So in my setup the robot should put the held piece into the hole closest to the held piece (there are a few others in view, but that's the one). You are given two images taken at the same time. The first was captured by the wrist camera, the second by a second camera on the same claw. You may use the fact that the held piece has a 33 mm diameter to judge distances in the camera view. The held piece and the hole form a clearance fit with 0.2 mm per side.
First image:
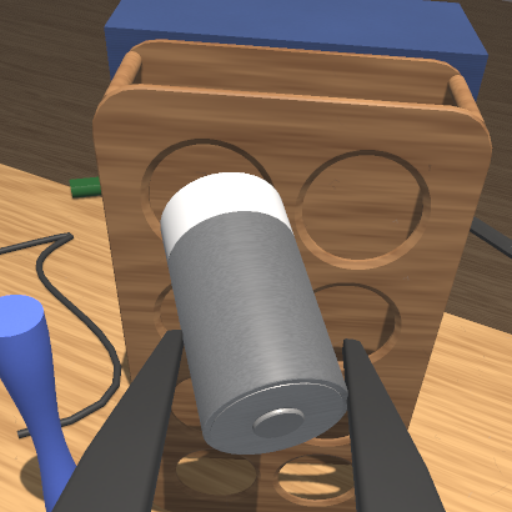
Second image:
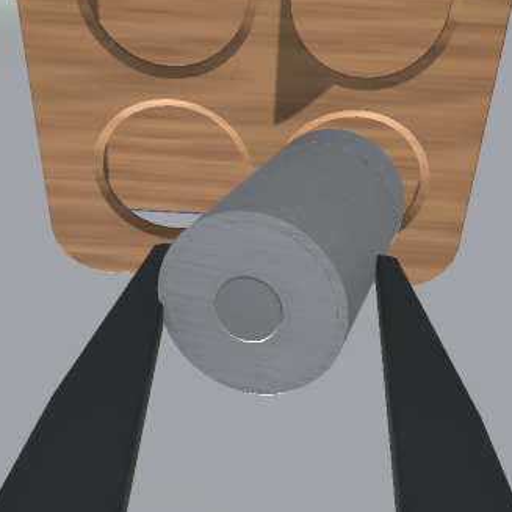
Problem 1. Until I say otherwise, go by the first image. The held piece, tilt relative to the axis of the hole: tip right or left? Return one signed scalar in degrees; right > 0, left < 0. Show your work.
Tip at (222, 220)
50 mm back along its center line: (266, 378)
If it were straight, that would be at (202, 350)
The difference has a component of 70.1 px right
At about 4.58 px/mm, that's 70.1 / 4.58 = 15.3 mm
Its rear end leans asin(15.3 / 50) = 18° that way, so its tip points left
So: -18
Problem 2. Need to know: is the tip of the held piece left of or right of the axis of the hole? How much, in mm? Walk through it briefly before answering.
Tip at (222, 220), hole at (209, 204)
Gap along the axis ≈ 7.9 mm
Pushed straight in, it lands at (225, 205)
Its miss has a component of 16.0 px right
Scale that way ≈ 3.7 px/mm
Offset = 16.0 / 3.7 = 4.3 mm
So: 4.3 mm right
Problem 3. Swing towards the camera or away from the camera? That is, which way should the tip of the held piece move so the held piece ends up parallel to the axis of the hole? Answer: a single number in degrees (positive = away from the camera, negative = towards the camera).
10
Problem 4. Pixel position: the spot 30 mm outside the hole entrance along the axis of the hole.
(196, 269)
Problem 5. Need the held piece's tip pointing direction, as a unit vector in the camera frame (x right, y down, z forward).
[-0.25, -0.83, 0.50]
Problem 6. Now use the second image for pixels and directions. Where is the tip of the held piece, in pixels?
(333, 200)
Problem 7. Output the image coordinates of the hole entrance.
(351, 183)
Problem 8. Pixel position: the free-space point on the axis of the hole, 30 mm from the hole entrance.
(357, 256)
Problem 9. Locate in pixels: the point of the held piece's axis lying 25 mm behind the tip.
(305, 235)
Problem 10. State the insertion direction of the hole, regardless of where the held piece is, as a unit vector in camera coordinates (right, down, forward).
[0.00, -0.62, 0.78]
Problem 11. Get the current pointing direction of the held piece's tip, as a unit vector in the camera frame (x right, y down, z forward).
[0.26, -0.40, 0.88]
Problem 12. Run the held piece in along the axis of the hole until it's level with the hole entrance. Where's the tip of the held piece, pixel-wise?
(332, 182)
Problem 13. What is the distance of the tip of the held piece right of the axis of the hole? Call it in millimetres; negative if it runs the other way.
-4.3
